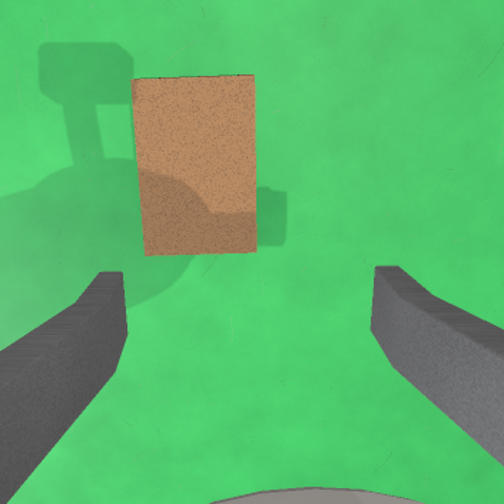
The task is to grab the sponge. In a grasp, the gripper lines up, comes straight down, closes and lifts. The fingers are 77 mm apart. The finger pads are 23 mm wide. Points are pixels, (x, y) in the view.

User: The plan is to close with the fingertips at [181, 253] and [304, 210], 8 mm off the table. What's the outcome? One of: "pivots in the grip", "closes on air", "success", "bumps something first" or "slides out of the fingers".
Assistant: bumps something first
